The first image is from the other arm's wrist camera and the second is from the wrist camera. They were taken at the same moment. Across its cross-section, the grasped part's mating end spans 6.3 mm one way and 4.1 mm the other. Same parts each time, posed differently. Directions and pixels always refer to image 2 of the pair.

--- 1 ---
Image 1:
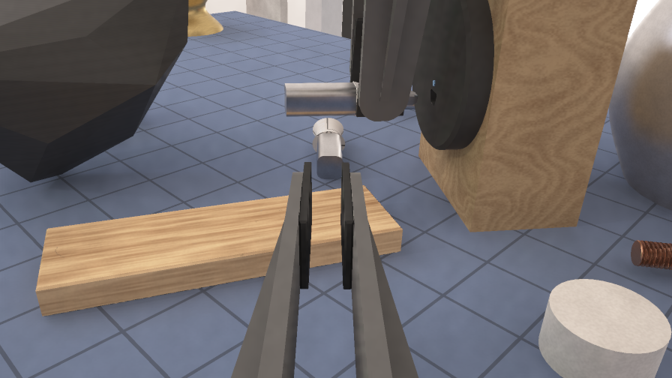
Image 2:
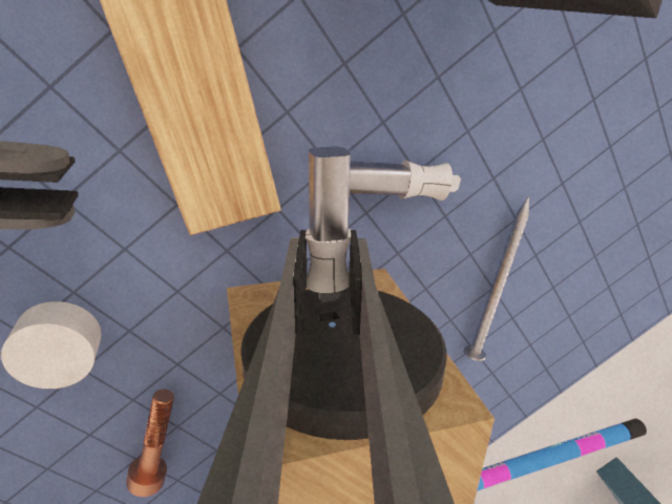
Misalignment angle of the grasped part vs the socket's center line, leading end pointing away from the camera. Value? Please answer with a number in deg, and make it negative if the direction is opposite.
0

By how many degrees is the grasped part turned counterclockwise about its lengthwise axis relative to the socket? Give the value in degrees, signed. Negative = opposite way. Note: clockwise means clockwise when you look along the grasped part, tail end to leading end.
0

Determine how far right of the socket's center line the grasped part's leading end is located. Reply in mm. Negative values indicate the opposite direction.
0

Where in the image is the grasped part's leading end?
[327, 298]

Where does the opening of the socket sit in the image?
[328, 315]

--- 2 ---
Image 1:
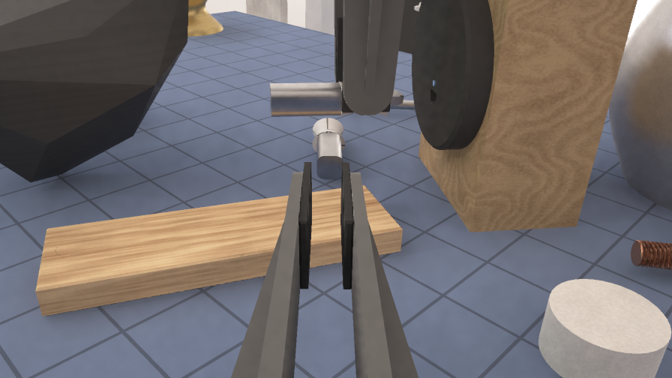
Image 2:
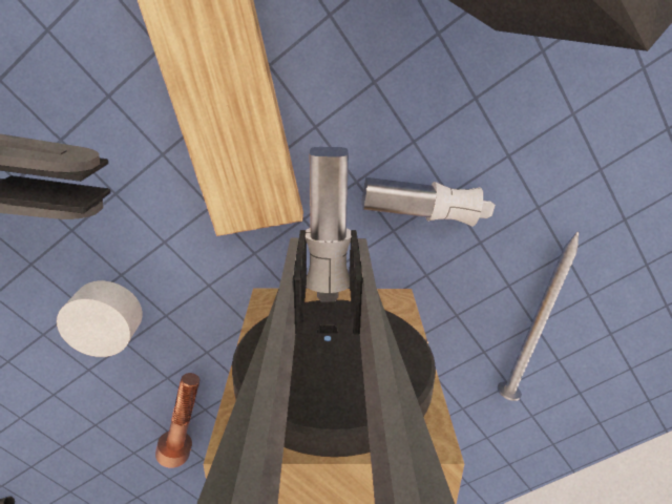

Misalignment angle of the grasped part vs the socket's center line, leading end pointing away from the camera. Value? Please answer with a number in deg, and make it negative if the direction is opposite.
0

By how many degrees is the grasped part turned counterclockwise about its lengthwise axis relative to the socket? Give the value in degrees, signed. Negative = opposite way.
0

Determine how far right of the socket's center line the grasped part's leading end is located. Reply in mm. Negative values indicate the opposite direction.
0

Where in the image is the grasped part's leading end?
[327, 299]

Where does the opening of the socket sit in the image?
[327, 328]

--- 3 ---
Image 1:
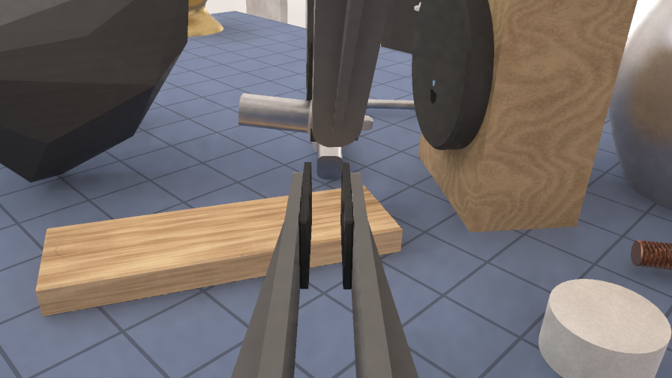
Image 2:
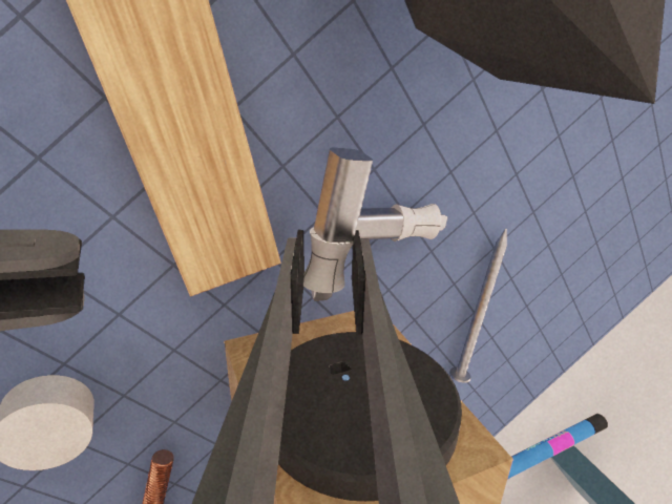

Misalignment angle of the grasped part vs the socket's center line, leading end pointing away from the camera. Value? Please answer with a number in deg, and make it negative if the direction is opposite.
1

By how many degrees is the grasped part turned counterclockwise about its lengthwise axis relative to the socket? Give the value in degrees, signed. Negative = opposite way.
3

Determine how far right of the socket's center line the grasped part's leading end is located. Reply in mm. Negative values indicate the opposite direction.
-6

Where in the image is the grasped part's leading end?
[319, 298]

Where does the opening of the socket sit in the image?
[339, 367]
